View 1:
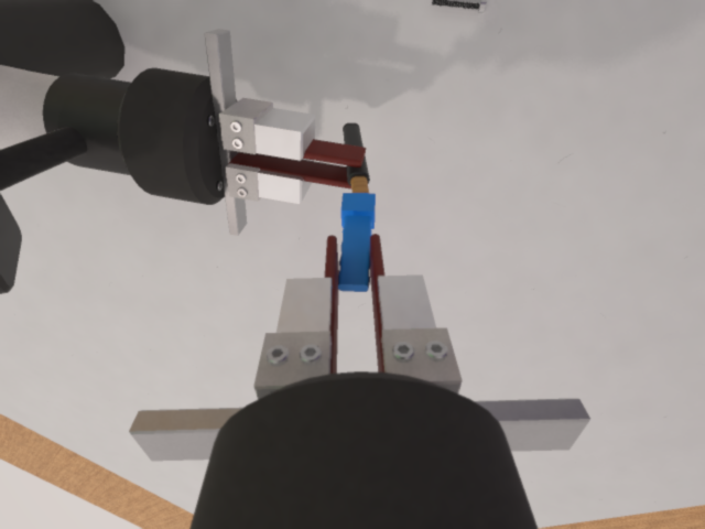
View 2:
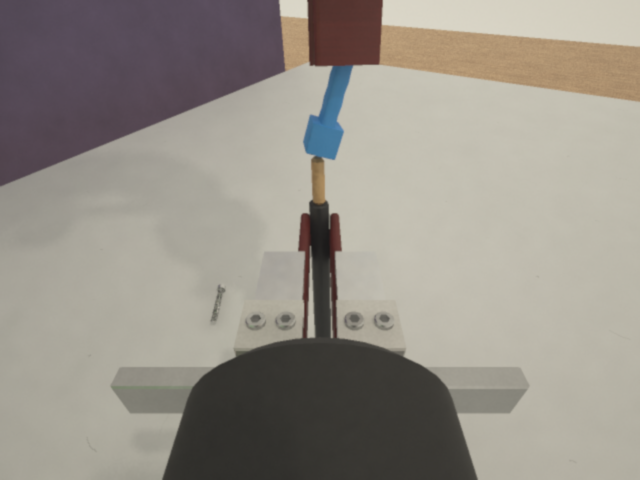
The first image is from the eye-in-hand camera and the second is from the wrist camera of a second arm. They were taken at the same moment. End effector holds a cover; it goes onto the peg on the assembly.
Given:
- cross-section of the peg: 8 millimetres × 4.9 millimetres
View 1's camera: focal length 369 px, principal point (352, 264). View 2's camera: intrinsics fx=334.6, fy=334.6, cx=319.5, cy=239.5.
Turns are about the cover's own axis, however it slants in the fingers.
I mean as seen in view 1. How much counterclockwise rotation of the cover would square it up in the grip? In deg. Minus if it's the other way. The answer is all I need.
0

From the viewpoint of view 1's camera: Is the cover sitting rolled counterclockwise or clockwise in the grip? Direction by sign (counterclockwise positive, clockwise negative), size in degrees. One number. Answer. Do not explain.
0

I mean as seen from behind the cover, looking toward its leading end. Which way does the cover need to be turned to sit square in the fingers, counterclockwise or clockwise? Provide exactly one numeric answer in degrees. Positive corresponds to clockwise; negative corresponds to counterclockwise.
0
